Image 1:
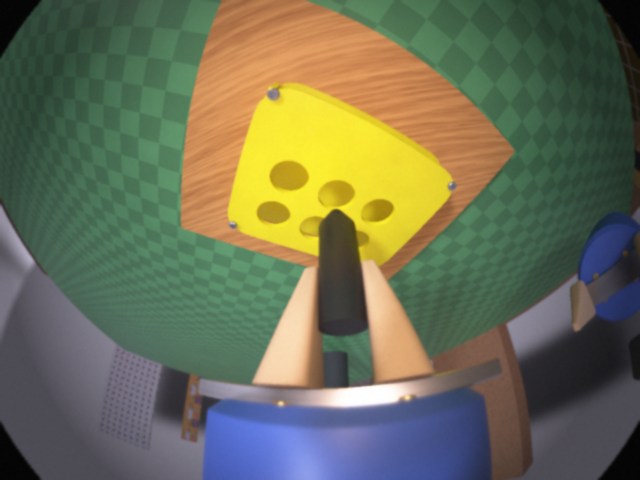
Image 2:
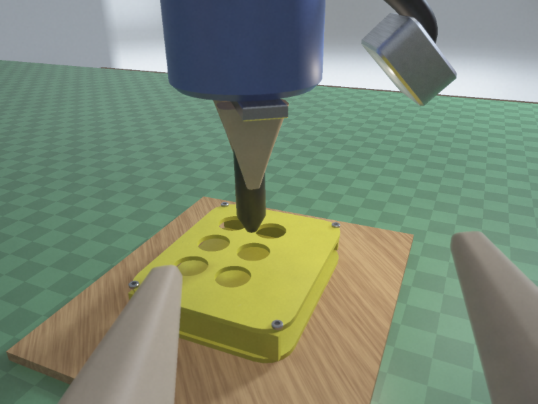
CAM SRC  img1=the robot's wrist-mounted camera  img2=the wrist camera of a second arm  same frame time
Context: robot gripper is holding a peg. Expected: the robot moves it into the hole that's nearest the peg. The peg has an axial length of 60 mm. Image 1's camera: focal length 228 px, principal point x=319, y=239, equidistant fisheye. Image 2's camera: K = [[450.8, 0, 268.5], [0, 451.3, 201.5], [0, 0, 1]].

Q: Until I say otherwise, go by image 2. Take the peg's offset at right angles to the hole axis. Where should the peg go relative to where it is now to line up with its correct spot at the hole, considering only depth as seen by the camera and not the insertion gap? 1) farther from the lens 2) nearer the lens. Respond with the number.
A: 2

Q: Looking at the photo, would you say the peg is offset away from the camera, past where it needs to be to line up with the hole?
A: Yes

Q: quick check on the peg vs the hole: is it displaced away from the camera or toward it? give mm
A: away from the camera, 1.1 mm
